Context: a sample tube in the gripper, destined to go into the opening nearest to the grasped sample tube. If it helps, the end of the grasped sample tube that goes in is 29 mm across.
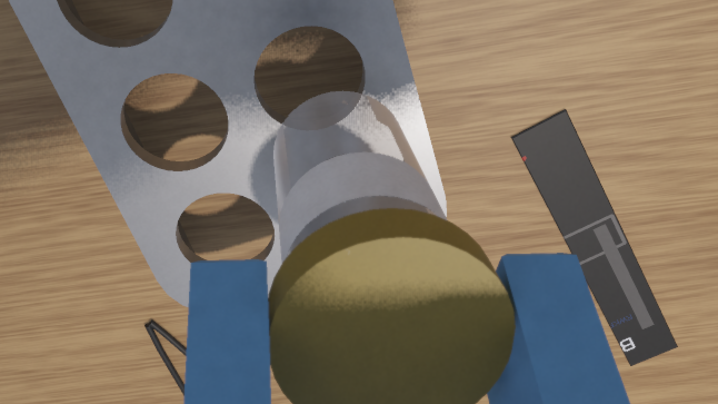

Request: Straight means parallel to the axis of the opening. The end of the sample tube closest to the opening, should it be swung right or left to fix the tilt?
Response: It should be swung right.
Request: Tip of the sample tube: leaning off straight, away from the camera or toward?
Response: Away
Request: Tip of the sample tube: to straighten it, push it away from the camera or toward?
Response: Toward
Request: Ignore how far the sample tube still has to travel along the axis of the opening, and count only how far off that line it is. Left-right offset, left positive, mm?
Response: -4.3 mm
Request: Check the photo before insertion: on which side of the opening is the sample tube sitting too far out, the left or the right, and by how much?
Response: The right, 4.3 mm
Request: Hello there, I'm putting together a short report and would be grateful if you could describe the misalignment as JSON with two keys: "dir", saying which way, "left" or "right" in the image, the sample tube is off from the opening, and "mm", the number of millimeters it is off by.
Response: {"dir": "right", "mm": 4.3}
